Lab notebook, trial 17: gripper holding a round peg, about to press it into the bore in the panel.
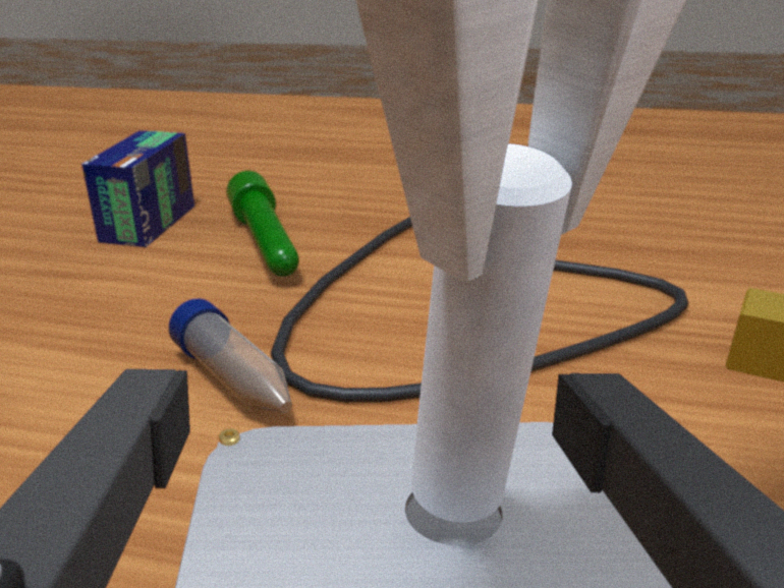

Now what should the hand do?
Swing the round peg's upper end 3° left and 6° farther from the camera, pivoting on its leading end. Then slide it straight in.
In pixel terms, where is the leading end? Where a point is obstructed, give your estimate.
(456, 492)
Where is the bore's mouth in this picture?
(453, 510)
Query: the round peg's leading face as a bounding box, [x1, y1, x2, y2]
[419, 465, 493, 520]
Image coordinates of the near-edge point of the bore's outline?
(450, 545)
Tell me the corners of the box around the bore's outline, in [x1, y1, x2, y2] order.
[405, 478, 502, 545]
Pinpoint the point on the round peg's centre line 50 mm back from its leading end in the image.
(485, 310)
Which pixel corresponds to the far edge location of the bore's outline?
(455, 479)
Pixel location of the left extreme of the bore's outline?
(405, 505)
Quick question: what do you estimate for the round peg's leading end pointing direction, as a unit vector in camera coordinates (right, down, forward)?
[-0.01, 0.78, 0.63]
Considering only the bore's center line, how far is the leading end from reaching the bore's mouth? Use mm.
5.3 mm
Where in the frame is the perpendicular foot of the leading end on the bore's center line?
(454, 493)
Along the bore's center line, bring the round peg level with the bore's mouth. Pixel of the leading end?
(454, 509)
